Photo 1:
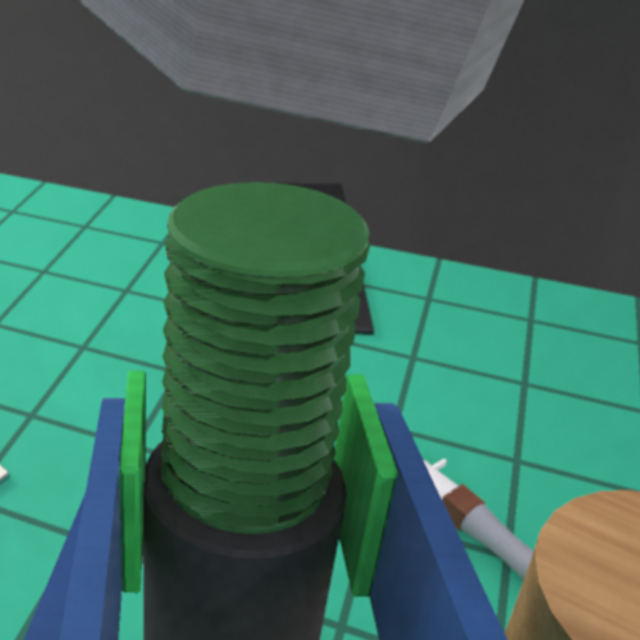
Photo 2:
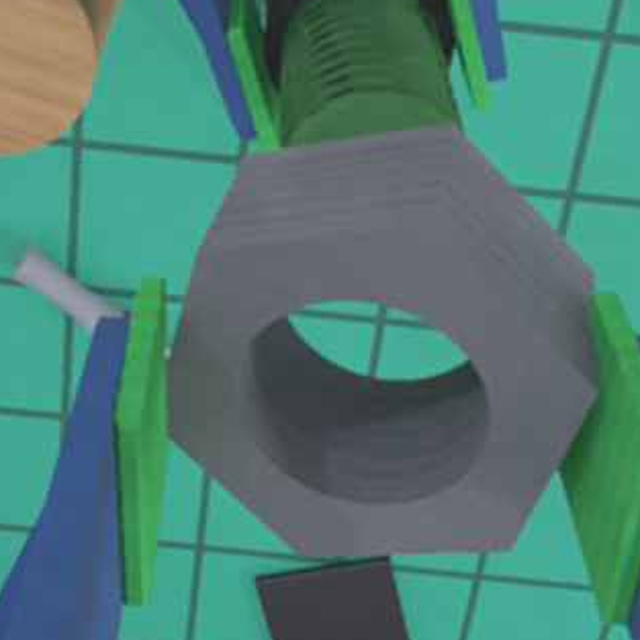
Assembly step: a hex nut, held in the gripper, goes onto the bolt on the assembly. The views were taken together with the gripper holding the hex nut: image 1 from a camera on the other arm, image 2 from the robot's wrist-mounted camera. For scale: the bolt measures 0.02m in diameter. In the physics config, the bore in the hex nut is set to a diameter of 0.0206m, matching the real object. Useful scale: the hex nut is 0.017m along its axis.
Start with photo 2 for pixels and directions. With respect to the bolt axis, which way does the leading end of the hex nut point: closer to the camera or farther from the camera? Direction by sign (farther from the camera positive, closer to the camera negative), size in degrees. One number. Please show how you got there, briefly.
Leading end at [387, 290]
10 mm back along its center line: [372, 355]
If it were straight, that would be at [395, 359]
The difference has a component of 4.6 px closer to the camera
At about 9.21 px/mm, that's 4.6 / 9.21 = 0.5 mm
Its tail end leans asin(0.5 / 10) = 3° that way, so its leading end points farther from the camera
Final answer: 3
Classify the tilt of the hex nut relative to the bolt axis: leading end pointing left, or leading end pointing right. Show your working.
Leading end at [387, 290]
10 mm back along its center line: [372, 355]
If it were straight, that would be at [395, 359]
The difference has a component of 23.2 px left
At about 11.81 px/mm, that's 23.2 / 11.81 = 2.0 mm
Its tail end leans asin(2.0 / 10) = 12° that way, so its leading end points right
Final answer: right
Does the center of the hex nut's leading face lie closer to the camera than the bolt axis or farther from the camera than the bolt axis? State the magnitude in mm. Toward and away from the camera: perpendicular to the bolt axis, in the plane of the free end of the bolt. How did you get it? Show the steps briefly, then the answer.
Photo 2: leading end at [387, 290], bolt at [376, 181]
Photo 1: leading end at [286, 49], bolt at [267, 218]
Let g be the gap along the axis, d the offset away from photo 2's camera, and s the offset to the right in photo 2
s ≈ -0.3 mm
In photo 2 it looks 10.2 mm out along the axis: 0.51 g + 0.86 d = 10.2
In photo 1 it looks 14.8 mm out along the axis: 0.91 g + 0.41 d - 0.01 s = 14.8
Solving: g = 14.9 mm, d = 3.0 mm
Final answer: farther, 3.0 mm
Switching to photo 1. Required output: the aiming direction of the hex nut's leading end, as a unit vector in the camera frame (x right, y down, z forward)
[-0.21, 0.78, 0.60]
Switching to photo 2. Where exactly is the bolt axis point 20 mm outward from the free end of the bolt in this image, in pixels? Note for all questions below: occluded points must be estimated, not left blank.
[391, 296]
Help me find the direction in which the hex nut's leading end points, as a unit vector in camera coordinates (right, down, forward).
[0.24, -0.49, 0.84]
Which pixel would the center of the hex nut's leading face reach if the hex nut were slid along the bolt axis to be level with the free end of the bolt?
[376, 206]
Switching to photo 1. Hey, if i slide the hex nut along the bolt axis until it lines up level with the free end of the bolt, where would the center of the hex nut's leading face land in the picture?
[271, 206]
